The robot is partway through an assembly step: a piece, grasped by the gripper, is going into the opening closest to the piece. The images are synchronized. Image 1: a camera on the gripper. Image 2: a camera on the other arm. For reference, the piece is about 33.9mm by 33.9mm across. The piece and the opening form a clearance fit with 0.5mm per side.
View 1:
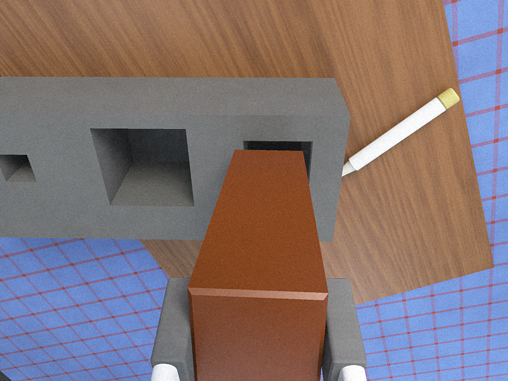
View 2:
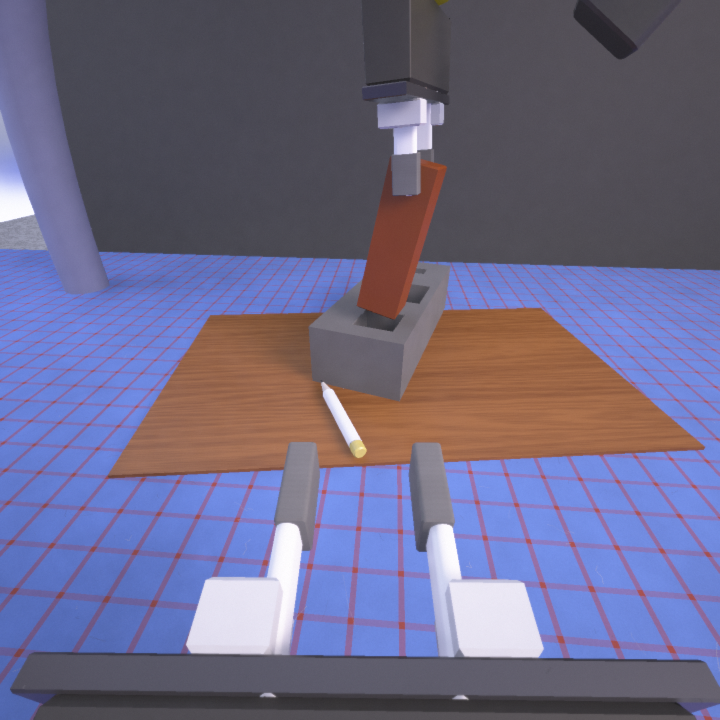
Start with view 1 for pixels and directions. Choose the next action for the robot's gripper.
Tilt the piece's rear end 11.6 degrees away from the viewer, pivoting on its leading end. Move the piece 4.5 mm to the right. Then push it straight in.
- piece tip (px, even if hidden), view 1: (268, 180)
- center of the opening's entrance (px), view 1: (276, 171)
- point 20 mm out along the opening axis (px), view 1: (277, 192)
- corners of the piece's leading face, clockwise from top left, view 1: (237, 151), (300, 152), (297, 209), (238, 207)
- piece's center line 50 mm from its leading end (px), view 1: (264, 226)
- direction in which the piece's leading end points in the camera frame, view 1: [0.06, -0.39, 0.92]
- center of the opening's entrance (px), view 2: (379, 319)
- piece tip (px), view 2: (381, 306)
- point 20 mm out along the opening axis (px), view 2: (379, 297)
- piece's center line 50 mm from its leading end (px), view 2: (396, 250)
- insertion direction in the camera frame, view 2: [-0.01, 0.85, 0.52]
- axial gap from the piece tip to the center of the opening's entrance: 10.0 mm
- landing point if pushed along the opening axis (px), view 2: (380, 317)
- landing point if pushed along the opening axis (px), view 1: (268, 170)
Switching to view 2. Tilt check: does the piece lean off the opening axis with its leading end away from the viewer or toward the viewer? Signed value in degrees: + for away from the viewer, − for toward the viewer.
1.7
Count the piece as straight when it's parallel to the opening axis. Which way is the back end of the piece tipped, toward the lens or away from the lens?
Toward the lens
